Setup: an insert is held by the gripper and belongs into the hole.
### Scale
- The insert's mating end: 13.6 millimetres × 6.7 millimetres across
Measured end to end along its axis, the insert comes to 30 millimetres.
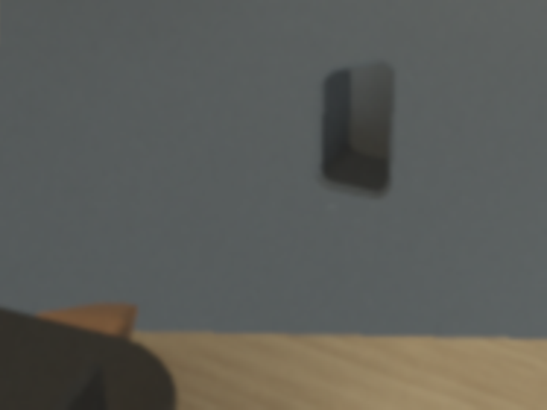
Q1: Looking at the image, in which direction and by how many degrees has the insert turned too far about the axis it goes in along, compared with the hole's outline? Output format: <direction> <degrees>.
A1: clockwise 14
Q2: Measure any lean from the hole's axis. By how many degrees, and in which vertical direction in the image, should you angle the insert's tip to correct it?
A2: 11° down
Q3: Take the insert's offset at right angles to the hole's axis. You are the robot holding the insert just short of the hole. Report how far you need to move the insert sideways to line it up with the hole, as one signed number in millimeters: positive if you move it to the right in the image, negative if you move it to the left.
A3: +2.0 mm
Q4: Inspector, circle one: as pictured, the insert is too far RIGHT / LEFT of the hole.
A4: Left
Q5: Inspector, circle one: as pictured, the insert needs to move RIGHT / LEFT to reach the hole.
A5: Right
